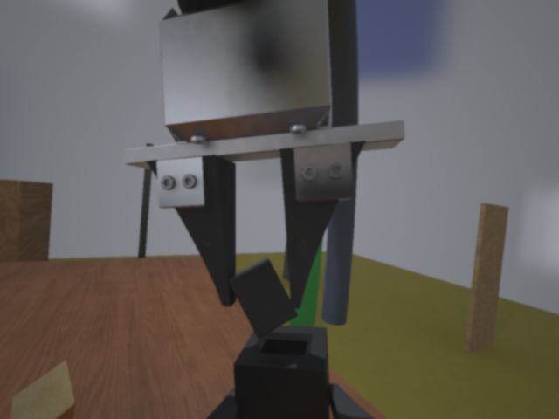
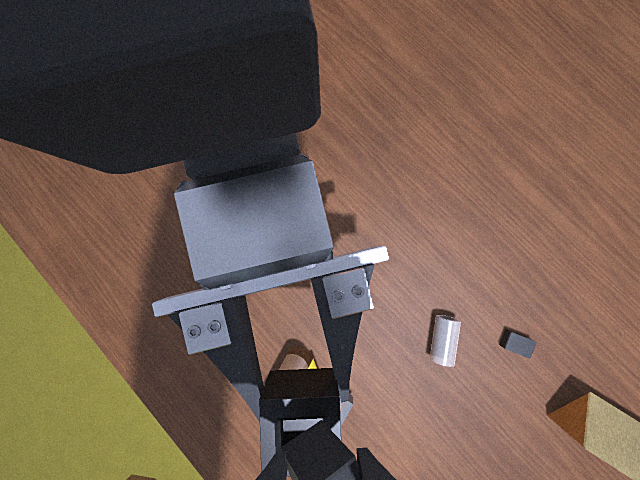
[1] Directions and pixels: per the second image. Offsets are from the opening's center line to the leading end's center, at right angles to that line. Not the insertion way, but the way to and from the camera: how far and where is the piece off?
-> 2.6 mm too close to the camera

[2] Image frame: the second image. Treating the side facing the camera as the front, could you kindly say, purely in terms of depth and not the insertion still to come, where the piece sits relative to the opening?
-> In front of it

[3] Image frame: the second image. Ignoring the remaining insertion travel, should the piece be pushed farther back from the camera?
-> Yes.

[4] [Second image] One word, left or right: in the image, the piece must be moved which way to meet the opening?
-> left

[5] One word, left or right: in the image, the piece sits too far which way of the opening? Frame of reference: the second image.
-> right

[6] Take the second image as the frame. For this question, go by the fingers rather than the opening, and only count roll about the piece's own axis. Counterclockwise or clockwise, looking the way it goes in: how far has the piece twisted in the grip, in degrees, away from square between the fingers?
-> counterclockwise, 17 degrees

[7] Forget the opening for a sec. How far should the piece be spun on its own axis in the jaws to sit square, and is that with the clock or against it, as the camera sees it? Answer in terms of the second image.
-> 17 degrees with the clock

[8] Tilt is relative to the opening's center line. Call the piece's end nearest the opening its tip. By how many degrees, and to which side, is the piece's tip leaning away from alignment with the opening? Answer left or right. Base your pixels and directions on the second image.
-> 25 degrees, left

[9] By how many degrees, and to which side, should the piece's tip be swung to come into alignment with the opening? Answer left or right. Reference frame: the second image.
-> 25 degrees, right

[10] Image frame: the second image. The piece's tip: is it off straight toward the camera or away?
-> Away, by 3°.

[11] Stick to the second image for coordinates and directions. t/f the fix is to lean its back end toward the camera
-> false

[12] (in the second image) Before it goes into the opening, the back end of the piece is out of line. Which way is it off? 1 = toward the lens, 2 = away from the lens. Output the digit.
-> 1

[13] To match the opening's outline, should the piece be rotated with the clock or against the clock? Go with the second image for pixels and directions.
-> with
